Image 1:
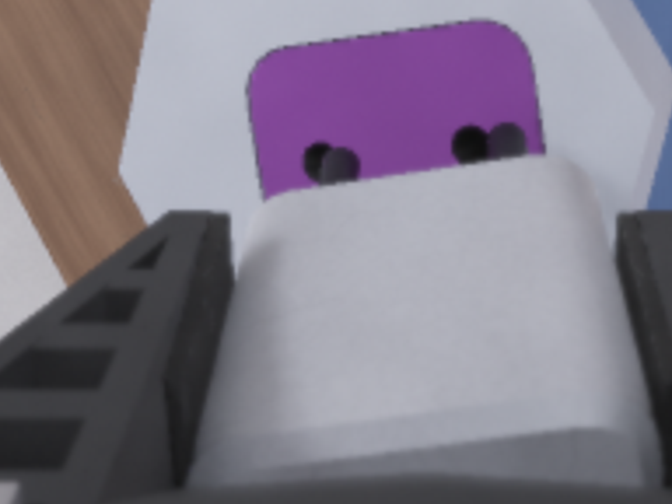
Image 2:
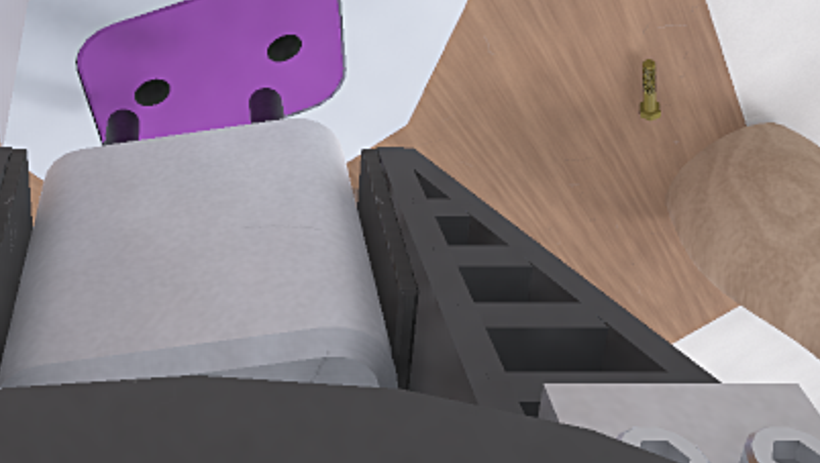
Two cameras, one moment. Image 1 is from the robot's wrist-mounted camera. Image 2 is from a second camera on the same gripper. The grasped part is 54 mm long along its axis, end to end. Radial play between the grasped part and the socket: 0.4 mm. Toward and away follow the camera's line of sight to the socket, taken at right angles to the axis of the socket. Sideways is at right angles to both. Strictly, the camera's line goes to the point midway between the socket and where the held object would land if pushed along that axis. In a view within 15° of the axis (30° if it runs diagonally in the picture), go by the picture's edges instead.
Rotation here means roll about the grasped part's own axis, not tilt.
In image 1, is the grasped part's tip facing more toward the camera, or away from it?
Away

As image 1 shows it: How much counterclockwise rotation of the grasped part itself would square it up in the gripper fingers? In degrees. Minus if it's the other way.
-10

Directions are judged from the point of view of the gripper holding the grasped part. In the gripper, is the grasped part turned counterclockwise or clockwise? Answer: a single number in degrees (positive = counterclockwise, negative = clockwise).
10

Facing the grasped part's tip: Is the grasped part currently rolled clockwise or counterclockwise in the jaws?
Clockwise
